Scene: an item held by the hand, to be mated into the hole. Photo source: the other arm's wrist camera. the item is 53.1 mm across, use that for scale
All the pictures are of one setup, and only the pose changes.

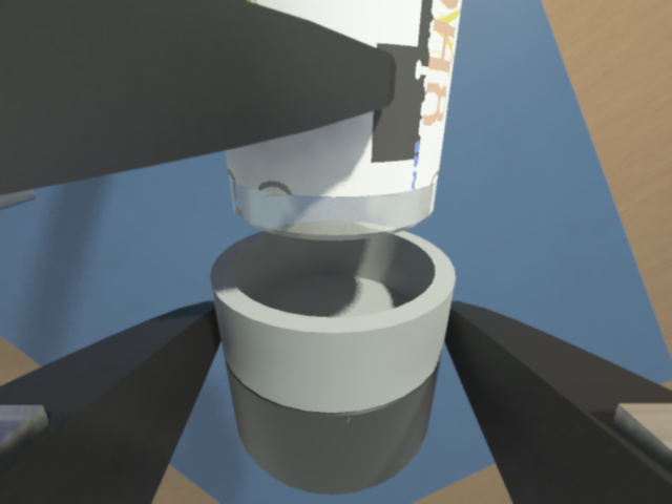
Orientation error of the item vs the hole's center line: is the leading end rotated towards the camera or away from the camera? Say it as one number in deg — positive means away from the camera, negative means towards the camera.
0

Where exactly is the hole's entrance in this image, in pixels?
(333, 258)

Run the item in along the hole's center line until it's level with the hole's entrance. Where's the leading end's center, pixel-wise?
(333, 258)

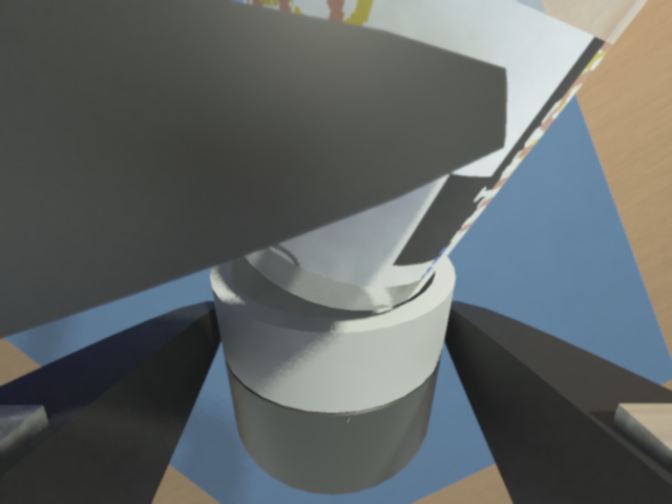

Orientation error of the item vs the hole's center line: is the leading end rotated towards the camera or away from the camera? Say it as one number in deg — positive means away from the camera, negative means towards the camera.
21

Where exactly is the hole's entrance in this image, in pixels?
(333, 258)

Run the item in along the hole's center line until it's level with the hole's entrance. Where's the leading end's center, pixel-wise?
(334, 271)

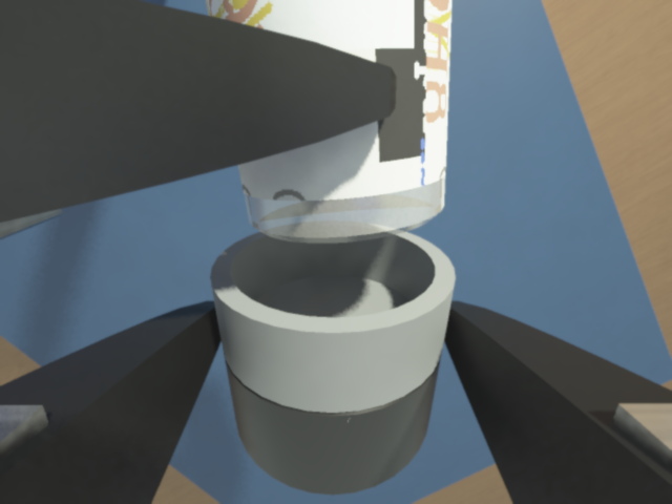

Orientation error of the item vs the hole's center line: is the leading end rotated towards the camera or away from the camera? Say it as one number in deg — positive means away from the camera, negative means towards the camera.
-3

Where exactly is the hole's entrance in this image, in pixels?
(333, 258)

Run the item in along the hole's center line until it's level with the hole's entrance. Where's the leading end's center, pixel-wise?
(344, 256)

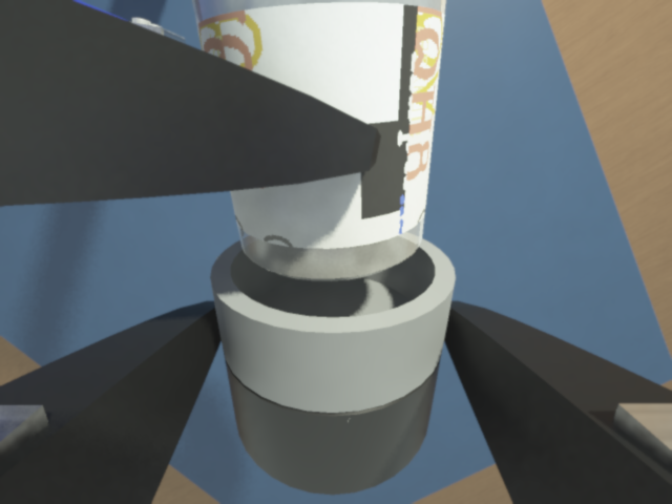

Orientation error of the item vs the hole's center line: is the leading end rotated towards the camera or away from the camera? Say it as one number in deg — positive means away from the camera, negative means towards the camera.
4

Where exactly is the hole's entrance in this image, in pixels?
(333, 258)

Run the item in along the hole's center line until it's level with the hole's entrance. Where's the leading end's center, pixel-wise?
(331, 252)

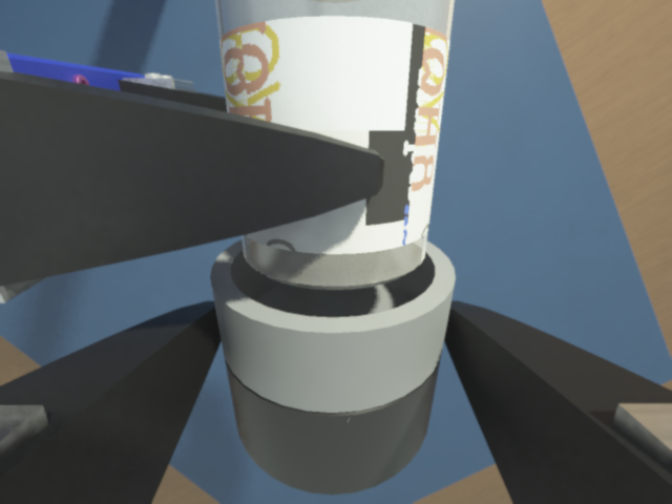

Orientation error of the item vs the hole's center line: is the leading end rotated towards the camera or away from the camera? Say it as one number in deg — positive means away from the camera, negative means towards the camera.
-3

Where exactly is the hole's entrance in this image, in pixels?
(333, 258)

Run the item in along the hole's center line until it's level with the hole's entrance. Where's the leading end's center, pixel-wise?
(334, 254)

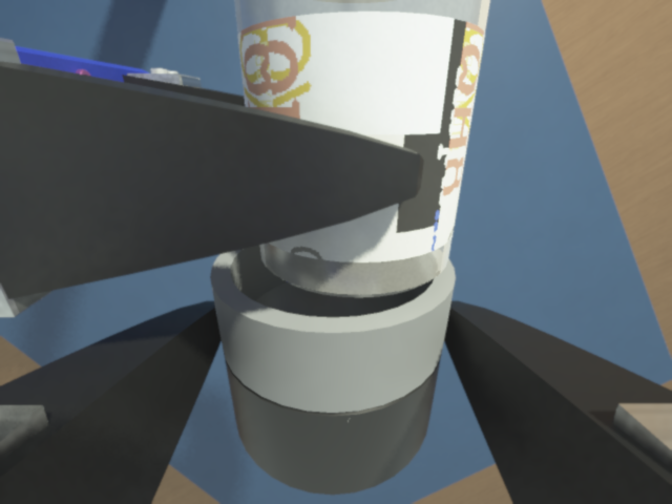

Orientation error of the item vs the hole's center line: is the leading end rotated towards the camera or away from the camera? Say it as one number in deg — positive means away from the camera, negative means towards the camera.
0

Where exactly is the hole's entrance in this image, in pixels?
(333, 258)

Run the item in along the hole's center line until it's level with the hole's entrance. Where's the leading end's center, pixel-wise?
(352, 258)

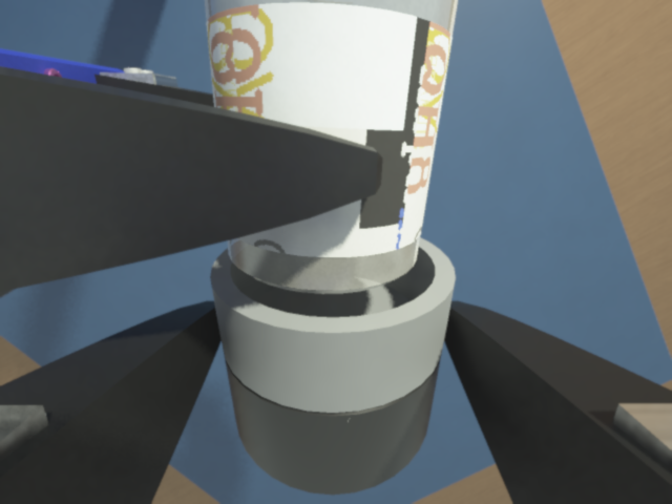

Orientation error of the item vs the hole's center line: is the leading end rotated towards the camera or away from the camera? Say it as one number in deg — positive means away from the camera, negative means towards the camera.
-1

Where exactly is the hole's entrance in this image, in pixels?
(333, 258)

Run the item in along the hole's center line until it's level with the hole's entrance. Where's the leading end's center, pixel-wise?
(323, 258)

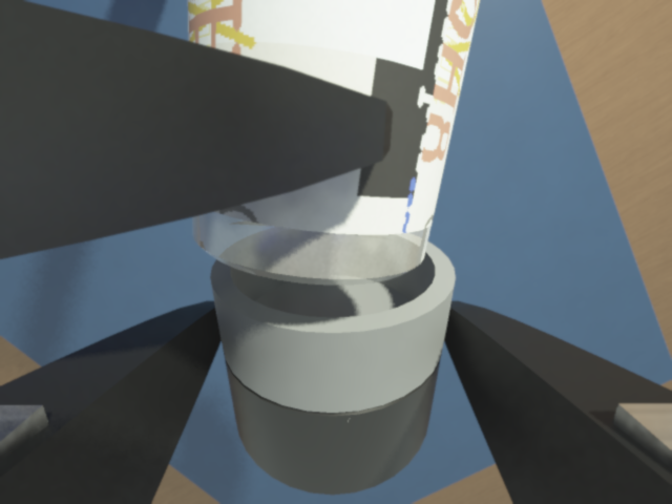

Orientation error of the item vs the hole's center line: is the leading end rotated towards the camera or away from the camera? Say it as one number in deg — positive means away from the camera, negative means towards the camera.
-6

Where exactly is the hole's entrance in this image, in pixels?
(333, 258)

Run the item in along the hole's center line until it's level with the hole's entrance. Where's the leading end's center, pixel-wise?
(312, 282)
